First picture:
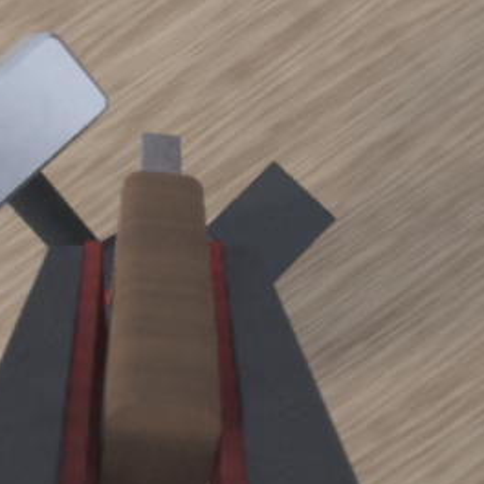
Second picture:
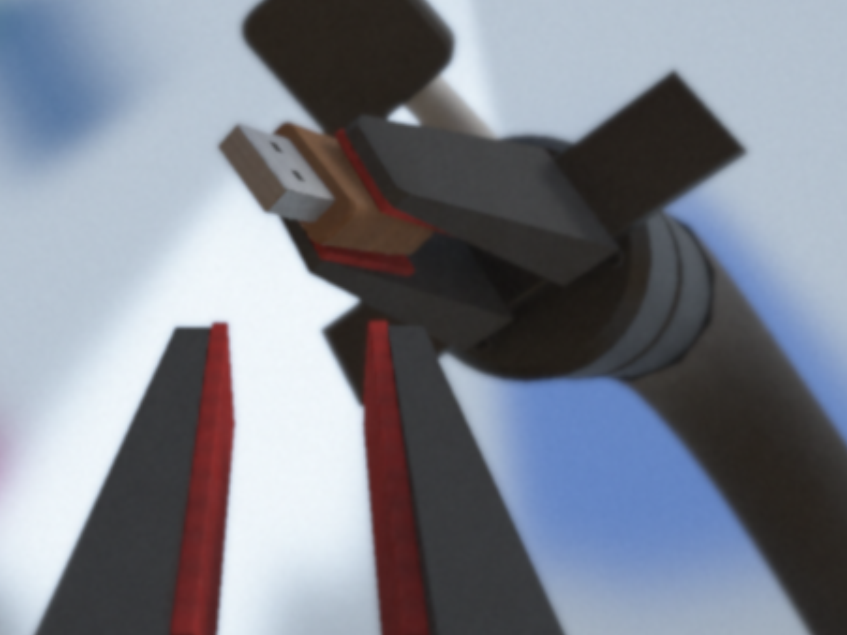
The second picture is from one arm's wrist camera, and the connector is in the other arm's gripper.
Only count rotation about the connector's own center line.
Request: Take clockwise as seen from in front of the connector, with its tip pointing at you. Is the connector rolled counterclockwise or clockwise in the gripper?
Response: Counterclockwise
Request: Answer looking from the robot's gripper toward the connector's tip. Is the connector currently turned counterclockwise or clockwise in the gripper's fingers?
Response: Clockwise
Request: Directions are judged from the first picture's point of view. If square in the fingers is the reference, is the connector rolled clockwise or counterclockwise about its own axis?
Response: Clockwise
